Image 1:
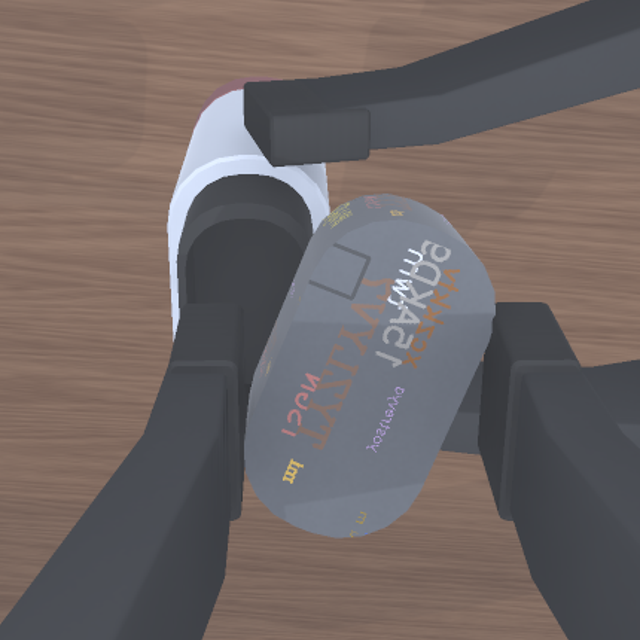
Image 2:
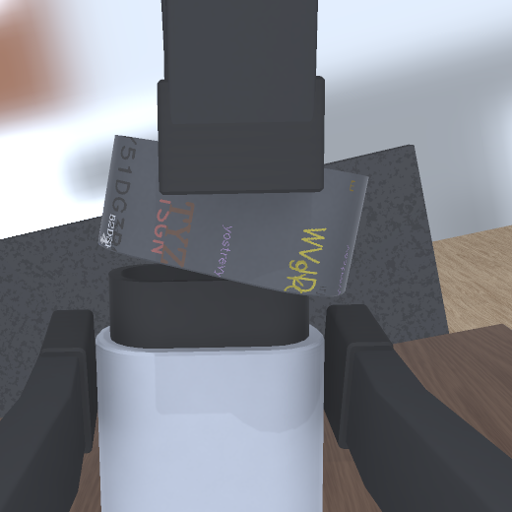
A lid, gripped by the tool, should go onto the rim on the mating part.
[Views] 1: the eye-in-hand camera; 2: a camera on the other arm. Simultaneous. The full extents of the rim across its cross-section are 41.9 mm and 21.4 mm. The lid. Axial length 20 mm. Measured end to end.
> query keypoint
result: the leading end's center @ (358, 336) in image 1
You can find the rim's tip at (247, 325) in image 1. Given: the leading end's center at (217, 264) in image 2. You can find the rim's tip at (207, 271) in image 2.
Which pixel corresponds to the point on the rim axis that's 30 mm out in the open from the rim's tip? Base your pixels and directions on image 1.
(237, 435)
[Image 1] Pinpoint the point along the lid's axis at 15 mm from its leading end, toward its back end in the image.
(365, 370)
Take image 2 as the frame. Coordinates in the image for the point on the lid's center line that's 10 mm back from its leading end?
(226, 211)
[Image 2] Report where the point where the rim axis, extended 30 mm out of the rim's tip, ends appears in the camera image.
(206, 126)
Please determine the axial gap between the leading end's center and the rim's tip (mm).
4.3
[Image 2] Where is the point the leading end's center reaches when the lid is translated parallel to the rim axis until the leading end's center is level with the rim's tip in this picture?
(217, 287)
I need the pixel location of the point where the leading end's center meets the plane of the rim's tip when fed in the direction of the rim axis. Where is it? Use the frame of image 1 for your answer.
(356, 323)
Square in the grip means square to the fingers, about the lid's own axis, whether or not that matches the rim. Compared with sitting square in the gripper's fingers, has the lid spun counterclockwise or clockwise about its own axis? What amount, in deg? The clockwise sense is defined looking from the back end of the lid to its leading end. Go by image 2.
22 degrees clockwise
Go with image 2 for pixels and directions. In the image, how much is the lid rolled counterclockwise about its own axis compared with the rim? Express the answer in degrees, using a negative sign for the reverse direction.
-22
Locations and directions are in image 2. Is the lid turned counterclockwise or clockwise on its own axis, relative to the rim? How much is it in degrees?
22 degrees clockwise
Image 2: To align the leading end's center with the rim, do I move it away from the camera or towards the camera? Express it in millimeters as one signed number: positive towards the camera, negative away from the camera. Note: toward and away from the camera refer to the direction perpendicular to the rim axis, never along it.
-17.3
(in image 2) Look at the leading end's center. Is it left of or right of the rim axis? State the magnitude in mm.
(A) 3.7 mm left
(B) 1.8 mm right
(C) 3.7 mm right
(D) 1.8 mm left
B
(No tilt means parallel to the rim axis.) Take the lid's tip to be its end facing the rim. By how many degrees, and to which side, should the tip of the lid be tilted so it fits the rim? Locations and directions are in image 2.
11° to the right
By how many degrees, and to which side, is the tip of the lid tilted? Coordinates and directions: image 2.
11° to the left
